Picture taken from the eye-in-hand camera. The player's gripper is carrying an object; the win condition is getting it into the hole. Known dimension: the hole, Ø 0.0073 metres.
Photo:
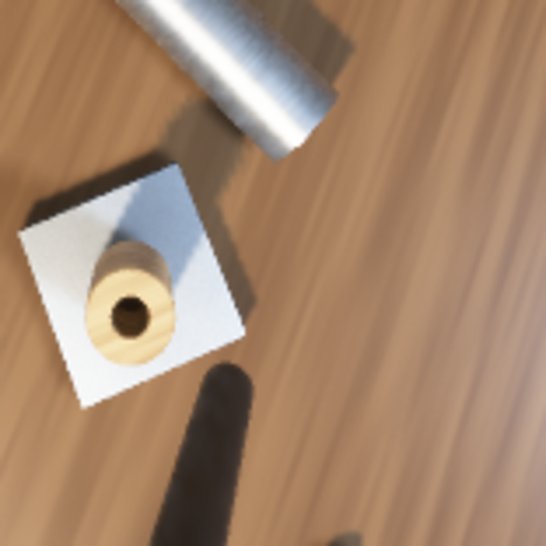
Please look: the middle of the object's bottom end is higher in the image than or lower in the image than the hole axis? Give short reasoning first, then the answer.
Tip at (227, 391), hole at (130, 317)
Gap along the axis ≈ 84.4 mm
Pushed straight in, it lands at (196, 273)
Its miss has a component of 43.4 px toward the top of the picture
Scale that way ≈ 5.74 px/mm
Offset = 43.4 / 5.74 = 7.6 mm
=> Higher
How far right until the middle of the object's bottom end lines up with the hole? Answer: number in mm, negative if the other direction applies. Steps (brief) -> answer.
Tip at (227, 391), hole at (130, 317)
Gap along the axis ≈ 84.4 mm
Pushed straight in, it lands at (196, 273)
Its miss has a component of 66.7 px right
Scale that way ≈ 5.33 px/mm
Offset = 66.7 / 5.33 = 12.5 mm
=> -12.5
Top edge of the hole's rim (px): (130, 296)
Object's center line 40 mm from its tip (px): (196, 510)
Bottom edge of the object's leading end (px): (227, 419)
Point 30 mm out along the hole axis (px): (129, 354)
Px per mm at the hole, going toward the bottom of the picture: 5.8
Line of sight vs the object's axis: 15°
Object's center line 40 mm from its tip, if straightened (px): (256, 501)
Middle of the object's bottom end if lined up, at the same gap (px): (127, 457)
